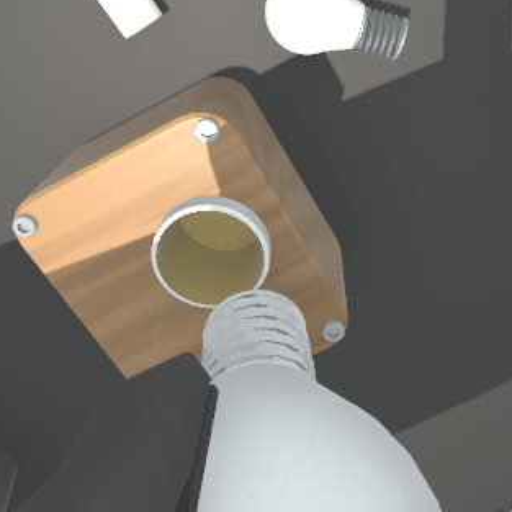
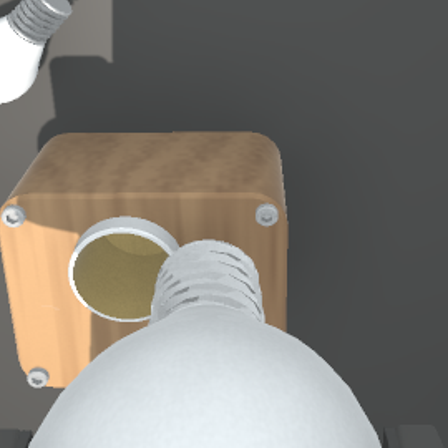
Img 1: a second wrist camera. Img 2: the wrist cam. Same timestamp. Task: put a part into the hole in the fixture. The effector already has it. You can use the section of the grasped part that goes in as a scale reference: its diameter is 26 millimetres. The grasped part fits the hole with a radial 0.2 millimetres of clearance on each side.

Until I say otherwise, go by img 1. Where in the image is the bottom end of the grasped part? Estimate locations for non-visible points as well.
(255,330)
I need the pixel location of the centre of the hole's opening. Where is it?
(210,259)
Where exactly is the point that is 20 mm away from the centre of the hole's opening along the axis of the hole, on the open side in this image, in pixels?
(195,310)
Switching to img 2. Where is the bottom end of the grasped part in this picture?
(207,283)
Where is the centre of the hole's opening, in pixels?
(125,277)
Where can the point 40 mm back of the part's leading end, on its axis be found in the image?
(206,416)
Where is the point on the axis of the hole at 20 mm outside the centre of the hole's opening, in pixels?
(107,338)
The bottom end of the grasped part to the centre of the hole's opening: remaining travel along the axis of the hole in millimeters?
3 mm
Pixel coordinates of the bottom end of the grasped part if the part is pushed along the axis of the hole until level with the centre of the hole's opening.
(208,274)
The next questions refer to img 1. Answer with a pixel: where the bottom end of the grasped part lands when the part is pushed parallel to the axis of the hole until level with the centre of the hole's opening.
(256,321)
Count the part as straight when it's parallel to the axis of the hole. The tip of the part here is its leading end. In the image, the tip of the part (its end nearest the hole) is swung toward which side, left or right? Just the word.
left
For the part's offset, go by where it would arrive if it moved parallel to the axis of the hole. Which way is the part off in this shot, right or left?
It's off to the right.
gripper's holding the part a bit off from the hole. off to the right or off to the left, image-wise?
to the right
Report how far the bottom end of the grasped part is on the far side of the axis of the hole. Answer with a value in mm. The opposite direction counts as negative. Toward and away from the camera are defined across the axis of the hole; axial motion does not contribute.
16
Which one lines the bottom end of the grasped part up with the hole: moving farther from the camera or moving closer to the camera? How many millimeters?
closer, 16 mm
